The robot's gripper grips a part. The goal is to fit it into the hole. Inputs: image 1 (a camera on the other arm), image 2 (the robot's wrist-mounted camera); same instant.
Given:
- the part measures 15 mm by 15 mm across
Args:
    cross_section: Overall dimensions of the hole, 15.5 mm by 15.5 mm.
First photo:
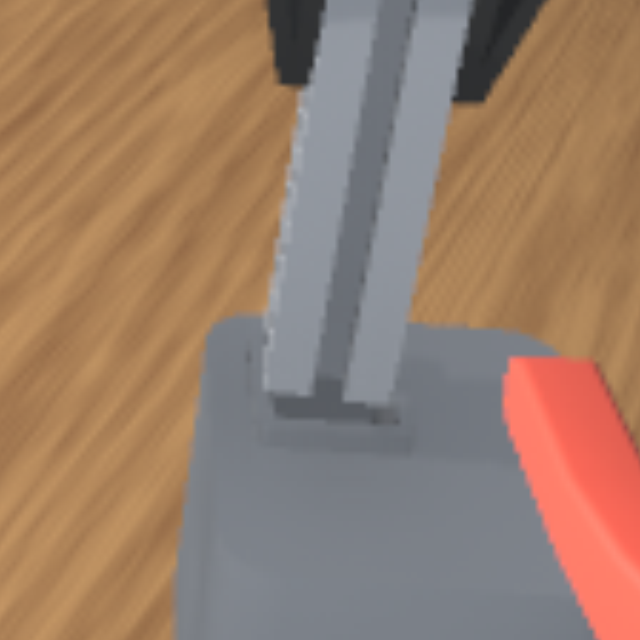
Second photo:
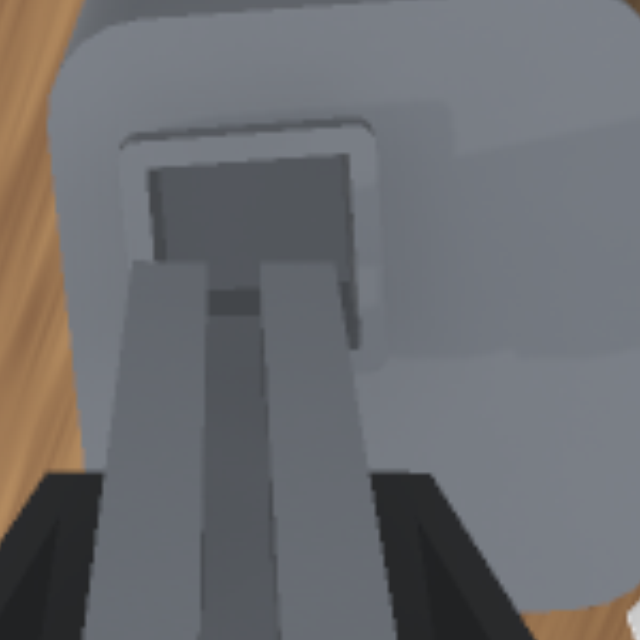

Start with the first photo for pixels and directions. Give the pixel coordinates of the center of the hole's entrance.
[331, 382]
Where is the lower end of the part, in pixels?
[326, 360]
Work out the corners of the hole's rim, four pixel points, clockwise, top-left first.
[266, 341], [385, 349], [399, 425], [274, 417]
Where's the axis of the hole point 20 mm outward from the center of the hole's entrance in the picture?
[353, 253]
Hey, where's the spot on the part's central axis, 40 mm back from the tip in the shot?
[376, 78]
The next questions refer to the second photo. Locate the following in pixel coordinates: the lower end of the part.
[233, 358]
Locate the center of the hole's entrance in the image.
[255, 259]
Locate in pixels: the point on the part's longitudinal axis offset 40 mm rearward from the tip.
[236, 559]
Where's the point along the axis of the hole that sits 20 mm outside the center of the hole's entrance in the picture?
[257, 334]
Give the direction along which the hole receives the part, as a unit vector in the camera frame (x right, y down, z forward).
[-0.03, -0.37, 0.93]
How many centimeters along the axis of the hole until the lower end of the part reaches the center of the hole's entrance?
0.8 cm
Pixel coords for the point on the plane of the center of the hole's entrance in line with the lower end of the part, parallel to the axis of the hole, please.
[233, 330]
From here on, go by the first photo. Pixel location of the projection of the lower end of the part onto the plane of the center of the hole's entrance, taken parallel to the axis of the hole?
[317, 408]
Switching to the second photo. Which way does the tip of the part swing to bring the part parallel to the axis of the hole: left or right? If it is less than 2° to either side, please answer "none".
none
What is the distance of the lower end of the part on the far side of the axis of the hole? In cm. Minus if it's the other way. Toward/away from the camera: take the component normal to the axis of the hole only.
0.6
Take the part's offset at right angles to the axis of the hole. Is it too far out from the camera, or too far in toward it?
Too far out from the camera, 6 mm.
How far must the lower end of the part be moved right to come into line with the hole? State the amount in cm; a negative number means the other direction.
0.2
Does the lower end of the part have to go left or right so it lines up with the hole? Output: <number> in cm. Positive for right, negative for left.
0.2
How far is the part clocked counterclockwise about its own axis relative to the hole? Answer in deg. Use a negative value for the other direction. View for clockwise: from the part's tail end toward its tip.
-5
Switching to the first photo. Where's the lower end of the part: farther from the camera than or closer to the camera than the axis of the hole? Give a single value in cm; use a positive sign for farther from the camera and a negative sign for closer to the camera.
-0.6
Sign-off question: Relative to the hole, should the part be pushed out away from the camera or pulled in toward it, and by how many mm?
Out away from the camera, 6 mm
